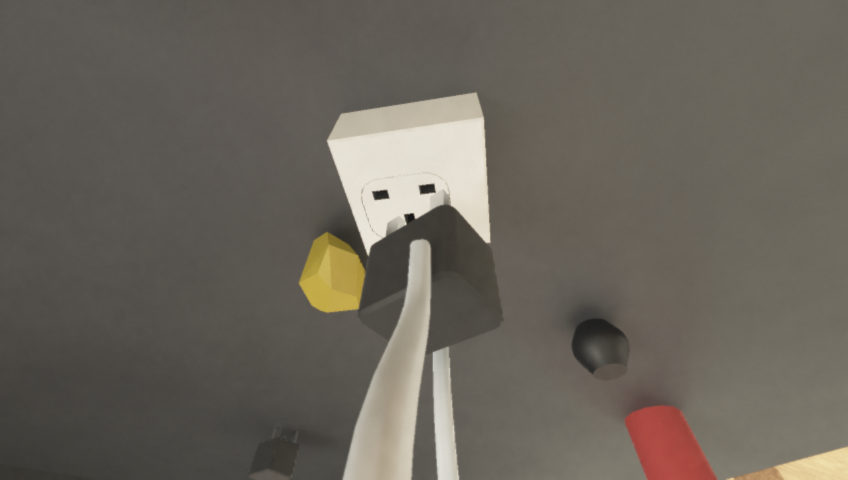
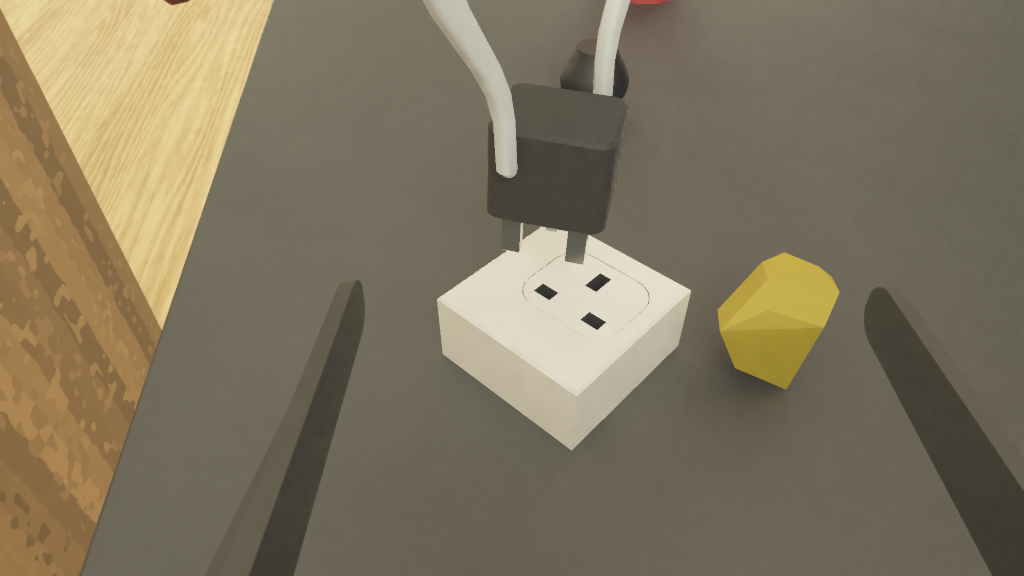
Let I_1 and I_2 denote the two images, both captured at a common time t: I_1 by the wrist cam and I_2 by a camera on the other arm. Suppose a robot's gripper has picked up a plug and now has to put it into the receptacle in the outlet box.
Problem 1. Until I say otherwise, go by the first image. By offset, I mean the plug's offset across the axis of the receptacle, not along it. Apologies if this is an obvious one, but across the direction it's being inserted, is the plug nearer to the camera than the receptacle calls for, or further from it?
nearer
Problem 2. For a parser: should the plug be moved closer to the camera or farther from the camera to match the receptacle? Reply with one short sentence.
It should be moved farther from the camera.
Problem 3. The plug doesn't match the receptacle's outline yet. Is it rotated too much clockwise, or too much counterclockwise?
It's rotated too much counterclockwise.
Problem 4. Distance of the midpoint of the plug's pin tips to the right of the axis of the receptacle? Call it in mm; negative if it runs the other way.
+10.9
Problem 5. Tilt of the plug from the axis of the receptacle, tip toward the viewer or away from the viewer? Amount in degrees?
Toward, 2.7°
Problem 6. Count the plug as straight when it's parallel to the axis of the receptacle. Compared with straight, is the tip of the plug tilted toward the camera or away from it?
The tip is tilted 2.7° toward the camera.
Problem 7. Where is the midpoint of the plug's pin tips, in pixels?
(431, 223)
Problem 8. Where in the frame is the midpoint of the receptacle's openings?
(407, 208)
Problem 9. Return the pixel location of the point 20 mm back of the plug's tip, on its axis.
(431, 257)
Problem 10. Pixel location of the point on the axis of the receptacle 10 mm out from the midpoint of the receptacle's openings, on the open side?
(406, 221)
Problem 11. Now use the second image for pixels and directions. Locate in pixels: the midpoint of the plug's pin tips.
(548, 238)
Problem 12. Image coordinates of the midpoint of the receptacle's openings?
(585, 292)
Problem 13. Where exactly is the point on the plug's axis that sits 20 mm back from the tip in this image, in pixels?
(553, 189)
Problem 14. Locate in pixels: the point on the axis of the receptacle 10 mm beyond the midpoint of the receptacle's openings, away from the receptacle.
(587, 272)
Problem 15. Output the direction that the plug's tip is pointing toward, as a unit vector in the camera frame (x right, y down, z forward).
[-0.04, 0.75, 0.67]
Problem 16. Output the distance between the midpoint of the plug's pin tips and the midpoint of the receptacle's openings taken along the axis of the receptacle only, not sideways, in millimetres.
23.2 mm
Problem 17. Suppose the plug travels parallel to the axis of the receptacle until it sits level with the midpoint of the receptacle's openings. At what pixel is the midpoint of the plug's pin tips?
(546, 286)
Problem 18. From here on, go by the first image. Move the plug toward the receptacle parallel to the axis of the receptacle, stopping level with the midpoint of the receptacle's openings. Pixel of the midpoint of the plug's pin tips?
(431, 192)
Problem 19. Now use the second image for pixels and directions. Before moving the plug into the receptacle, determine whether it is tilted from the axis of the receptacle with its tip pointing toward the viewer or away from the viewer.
Toward
